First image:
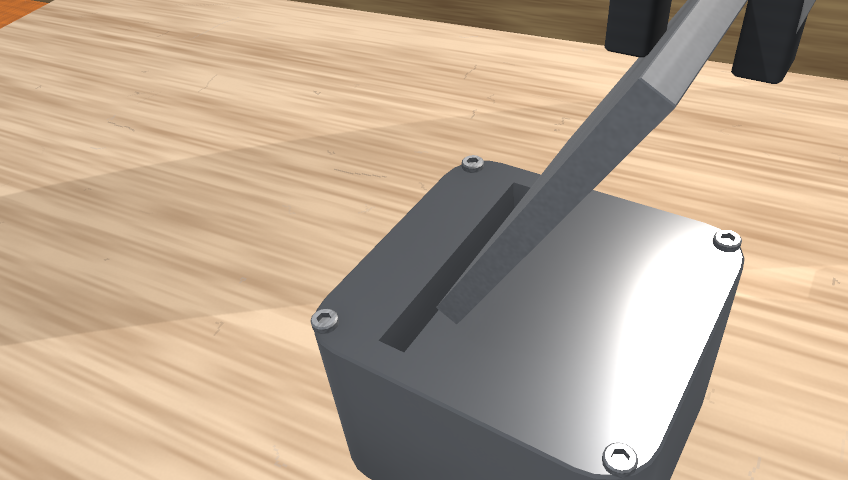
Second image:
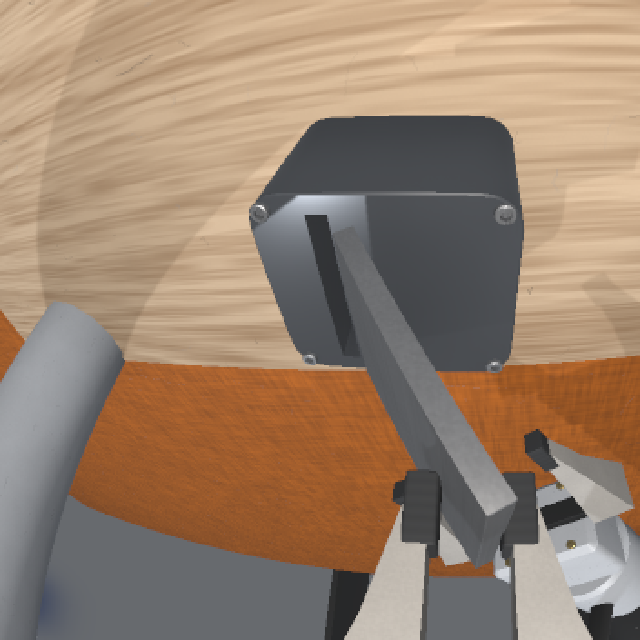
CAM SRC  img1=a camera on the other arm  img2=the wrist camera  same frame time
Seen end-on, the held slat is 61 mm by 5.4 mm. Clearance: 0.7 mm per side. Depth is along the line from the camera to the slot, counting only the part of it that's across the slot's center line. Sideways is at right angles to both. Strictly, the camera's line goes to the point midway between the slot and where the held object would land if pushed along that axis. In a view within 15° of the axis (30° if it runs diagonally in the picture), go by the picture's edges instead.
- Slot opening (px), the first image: [465, 257]
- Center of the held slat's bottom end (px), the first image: [517, 223]
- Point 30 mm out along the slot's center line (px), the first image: [458, 155]
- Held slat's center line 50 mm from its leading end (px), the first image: [643, 83]
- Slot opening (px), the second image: [335, 296]
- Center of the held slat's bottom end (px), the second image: [360, 311]
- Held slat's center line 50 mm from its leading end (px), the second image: [438, 458]
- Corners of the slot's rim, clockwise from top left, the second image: [304, 214], [327, 214], [361, 357], [343, 356]
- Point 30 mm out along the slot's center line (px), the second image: [312, 372]
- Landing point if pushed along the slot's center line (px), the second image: [367, 284]
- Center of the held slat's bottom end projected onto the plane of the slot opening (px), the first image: [517, 258]
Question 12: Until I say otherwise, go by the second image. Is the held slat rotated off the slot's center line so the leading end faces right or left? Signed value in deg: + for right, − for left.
-29
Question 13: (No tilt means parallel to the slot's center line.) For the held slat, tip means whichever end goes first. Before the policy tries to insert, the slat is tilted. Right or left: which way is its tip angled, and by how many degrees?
Left, 29 degrees
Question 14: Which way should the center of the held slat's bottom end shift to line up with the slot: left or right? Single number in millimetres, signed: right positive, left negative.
-9
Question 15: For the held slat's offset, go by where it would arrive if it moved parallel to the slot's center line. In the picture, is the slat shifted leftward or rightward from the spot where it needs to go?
It's shifted rightward.
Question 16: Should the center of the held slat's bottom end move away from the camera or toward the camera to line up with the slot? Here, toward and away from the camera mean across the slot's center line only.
Away
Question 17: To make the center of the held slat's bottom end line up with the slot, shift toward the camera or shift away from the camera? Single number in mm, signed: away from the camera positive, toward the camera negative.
9
